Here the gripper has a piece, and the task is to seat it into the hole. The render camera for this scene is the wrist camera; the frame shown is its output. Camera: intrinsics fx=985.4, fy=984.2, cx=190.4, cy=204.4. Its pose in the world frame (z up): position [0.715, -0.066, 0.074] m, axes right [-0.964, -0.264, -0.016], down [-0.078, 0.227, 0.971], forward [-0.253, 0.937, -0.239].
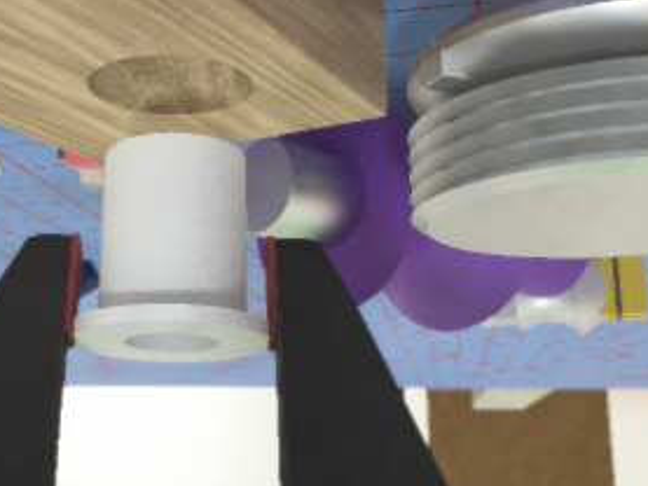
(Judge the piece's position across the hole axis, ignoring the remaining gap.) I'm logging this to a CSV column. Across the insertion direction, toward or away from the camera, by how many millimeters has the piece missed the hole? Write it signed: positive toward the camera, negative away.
1.9
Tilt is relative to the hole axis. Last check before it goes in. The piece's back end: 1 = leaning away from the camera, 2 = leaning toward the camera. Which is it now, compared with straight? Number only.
2
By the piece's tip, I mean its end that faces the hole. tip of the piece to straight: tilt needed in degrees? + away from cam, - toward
-5.8°
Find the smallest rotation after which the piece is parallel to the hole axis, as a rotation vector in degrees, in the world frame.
[-6, -1, 0]
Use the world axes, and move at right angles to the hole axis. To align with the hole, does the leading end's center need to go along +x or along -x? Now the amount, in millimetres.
0.4 mm +x
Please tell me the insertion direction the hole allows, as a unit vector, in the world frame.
[0.00, 0.00, -1.00]
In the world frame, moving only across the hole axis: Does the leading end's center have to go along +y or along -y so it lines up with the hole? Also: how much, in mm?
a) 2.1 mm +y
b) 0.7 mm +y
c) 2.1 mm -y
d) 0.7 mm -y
a
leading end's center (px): [175, 161]
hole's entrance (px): [170, 87]
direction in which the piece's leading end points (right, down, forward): [0.01, -0.94, 0.34]
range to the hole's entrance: 14.2 cm
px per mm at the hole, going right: 7.0
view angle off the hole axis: 69.4°
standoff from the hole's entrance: 11.5 mm
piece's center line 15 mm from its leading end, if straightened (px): [173, 268]
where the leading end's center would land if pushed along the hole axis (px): [177, 82]
